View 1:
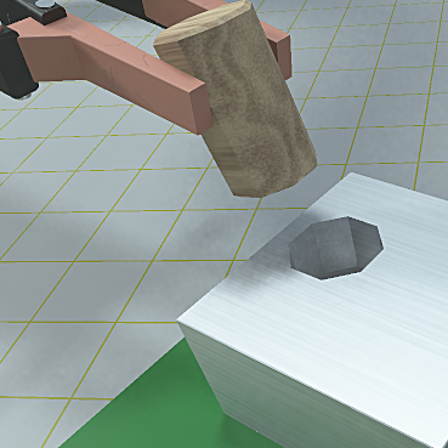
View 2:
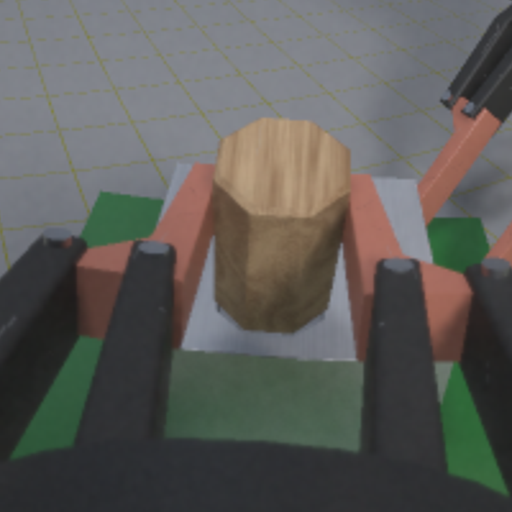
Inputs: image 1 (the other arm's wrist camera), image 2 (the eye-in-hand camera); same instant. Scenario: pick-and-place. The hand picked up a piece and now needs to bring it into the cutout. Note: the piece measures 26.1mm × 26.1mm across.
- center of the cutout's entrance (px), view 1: [335, 246]
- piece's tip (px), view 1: [277, 176]
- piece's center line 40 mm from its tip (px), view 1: [212, 42]
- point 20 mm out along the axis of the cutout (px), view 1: [323, 192]
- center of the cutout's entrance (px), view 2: [271, 300]
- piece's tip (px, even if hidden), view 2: [272, 288]
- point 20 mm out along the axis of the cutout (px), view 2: [276, 245]
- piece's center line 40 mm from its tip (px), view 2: [282, 180]
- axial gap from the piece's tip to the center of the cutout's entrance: 20.5 mm
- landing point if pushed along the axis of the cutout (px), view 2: [267, 346]
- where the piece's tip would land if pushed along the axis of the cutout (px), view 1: [292, 230]
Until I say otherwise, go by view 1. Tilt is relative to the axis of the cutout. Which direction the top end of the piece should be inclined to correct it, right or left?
It should be inclined to the right.
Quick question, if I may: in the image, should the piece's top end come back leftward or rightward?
It should come back 9.8° rightward.
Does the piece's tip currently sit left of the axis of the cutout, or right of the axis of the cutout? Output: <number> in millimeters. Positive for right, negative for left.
-11.7
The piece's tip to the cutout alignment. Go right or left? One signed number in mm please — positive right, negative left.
+11.7
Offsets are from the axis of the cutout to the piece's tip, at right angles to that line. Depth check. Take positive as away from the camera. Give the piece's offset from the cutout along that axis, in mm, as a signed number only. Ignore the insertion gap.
+13.2
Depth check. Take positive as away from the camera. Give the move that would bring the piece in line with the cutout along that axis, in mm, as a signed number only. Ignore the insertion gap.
-13.2
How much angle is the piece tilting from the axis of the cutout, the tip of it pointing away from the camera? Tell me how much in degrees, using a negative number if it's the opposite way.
-10.6
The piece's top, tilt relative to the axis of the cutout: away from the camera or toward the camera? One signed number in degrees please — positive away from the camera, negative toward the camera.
+10.6
